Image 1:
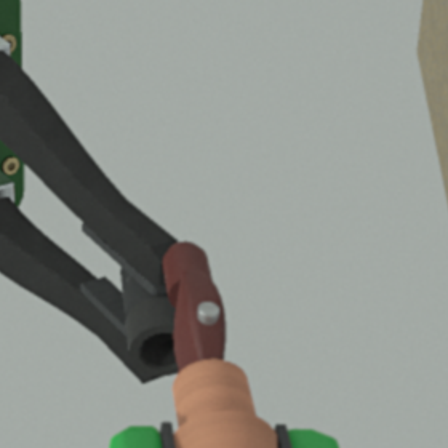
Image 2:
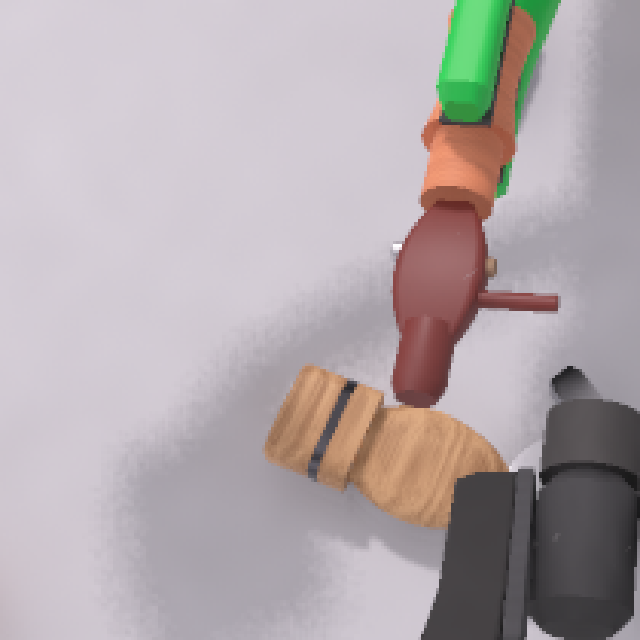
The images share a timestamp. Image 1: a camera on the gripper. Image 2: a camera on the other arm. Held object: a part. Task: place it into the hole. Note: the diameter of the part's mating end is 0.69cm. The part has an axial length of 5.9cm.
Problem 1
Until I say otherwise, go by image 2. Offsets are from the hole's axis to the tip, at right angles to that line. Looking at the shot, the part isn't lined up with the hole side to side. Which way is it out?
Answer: Left
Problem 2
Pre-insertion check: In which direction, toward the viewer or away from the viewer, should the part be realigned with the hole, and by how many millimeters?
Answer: Toward the viewer, 4.1 mm
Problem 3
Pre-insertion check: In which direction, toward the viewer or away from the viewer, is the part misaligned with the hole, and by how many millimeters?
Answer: Away from the viewer, 4.1 mm
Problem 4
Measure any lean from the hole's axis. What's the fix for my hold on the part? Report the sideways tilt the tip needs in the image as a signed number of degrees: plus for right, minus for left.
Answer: 2°
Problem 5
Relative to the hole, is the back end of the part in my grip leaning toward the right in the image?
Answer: Yes
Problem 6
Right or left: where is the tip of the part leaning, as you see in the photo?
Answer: left
